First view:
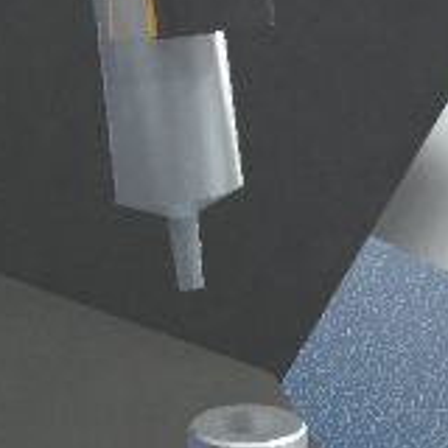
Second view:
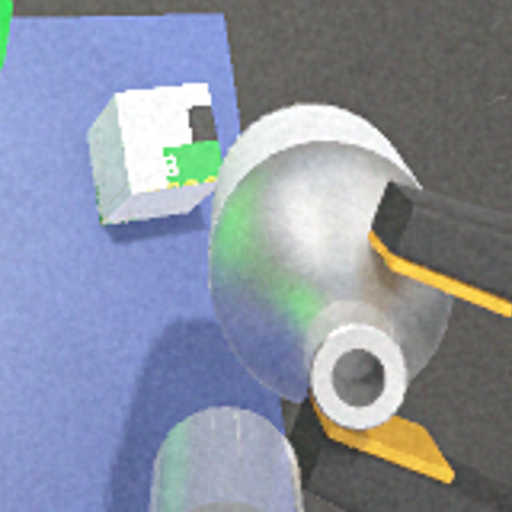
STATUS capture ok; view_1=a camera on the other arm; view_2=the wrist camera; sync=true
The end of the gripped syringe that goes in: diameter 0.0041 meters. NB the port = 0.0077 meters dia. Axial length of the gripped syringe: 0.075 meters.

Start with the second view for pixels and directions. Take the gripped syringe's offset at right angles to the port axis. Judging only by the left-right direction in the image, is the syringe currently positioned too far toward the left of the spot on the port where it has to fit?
Yes

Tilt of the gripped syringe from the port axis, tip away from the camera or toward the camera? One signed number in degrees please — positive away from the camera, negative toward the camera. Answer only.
-8
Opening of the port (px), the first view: (247,422)
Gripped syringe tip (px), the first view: (191,286)
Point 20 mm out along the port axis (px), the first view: (247,247)
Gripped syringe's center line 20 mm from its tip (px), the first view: (173,140)
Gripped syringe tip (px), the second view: (225,418)
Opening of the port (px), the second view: (358,378)
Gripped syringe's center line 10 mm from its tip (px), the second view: (225,465)
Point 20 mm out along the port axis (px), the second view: (375,442)
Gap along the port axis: 12.0 mm
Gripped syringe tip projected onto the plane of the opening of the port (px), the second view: (226,381)
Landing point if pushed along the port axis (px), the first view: (190,379)

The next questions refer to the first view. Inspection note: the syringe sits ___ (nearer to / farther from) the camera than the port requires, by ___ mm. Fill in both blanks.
Farther from, 17.2 mm
